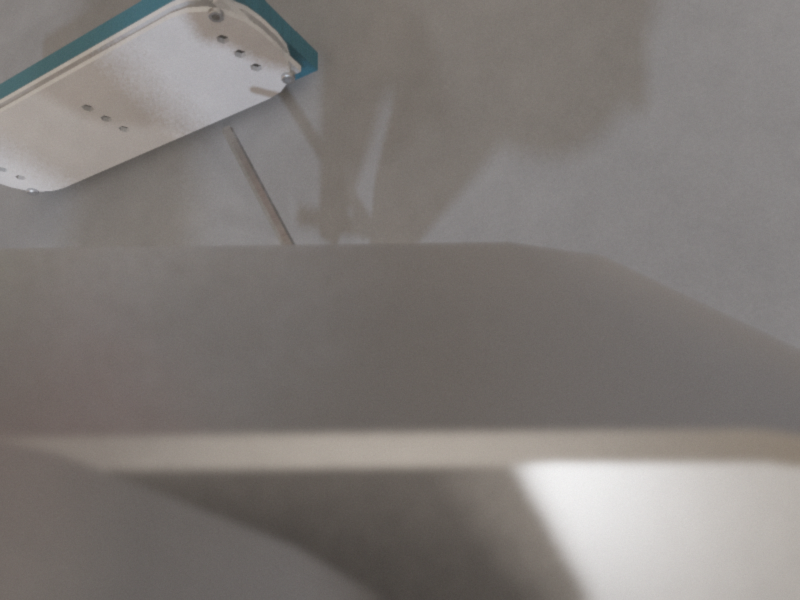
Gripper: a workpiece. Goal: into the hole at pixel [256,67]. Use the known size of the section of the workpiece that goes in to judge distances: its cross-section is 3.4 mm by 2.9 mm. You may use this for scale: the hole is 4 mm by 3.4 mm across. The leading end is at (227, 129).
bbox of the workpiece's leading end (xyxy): [221, 125, 232, 134]
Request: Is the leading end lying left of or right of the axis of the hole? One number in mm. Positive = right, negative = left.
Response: -7.8
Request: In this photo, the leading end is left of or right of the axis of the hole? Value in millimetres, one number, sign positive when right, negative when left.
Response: -7.8
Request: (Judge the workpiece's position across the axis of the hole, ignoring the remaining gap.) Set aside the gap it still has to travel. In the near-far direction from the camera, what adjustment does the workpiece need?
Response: Move it farther from the camera.
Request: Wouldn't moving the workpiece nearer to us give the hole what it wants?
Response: No
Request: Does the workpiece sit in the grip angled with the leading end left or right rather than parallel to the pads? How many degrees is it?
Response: left, 26°
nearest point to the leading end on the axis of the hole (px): (253, 136)
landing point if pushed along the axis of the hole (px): (230, 60)
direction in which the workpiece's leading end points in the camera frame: [-0.45, -0.74, 0.50]
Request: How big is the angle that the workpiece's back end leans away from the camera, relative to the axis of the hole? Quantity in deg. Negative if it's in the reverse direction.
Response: -21
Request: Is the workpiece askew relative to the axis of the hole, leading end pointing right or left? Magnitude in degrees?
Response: left, 20°
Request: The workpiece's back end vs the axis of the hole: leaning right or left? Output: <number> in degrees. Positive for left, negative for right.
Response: -20
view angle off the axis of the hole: 51°
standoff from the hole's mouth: 25.2 mm
